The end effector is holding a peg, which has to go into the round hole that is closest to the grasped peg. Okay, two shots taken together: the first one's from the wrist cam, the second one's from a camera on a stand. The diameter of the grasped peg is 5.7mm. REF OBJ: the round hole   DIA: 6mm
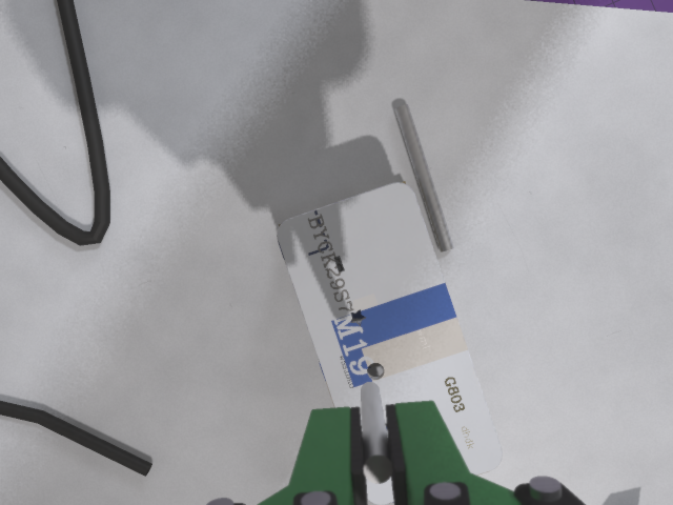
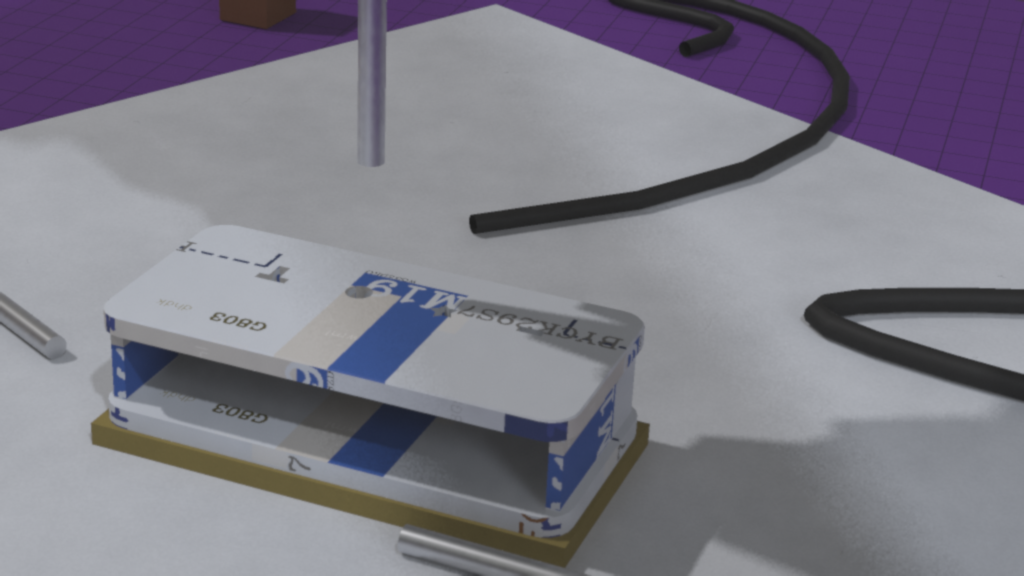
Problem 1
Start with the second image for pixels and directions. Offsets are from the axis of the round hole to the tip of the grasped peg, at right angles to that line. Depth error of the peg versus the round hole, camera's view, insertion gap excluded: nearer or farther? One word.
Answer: farther

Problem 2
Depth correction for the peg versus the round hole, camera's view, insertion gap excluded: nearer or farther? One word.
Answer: nearer

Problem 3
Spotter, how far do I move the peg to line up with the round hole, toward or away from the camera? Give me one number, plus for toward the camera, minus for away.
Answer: +1.4 mm

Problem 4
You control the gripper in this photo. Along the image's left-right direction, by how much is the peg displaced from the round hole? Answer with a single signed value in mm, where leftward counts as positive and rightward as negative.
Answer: -2.2 mm

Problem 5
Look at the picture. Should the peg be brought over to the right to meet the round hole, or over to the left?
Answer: left

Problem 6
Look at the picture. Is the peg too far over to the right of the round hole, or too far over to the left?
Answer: right
